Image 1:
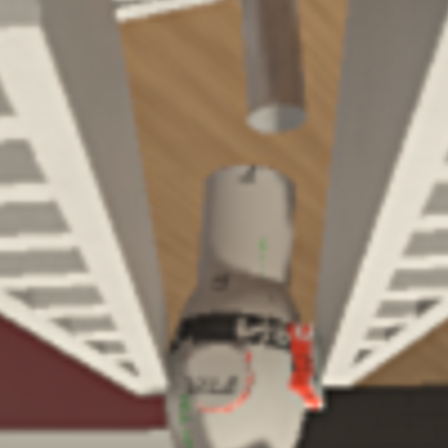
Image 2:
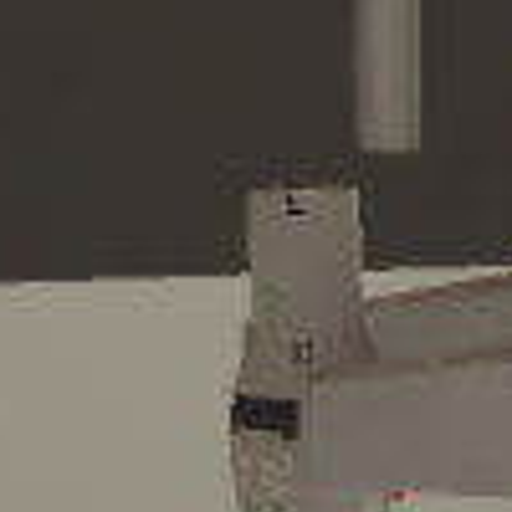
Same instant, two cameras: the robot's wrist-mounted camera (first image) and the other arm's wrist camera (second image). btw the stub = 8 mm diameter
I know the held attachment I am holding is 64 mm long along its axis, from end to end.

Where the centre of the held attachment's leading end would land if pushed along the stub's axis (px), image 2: [302, 156]
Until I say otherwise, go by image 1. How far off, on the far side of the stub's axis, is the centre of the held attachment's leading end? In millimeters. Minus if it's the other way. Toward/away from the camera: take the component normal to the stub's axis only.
12.0
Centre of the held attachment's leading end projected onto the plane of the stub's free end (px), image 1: [248, 159]
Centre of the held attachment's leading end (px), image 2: [302, 188]
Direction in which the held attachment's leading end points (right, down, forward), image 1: [0.07, -0.95, 0.30]
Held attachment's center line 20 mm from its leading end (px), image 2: [309, 361]
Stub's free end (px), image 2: [388, 147]
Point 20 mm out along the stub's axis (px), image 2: [387, 309]
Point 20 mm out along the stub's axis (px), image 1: [288, 257]
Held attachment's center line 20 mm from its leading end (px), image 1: [241, 316]
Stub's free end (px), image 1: [277, 119]
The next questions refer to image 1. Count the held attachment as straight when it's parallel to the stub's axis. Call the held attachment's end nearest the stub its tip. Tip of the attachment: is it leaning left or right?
Right.
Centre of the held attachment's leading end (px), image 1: [250, 184]
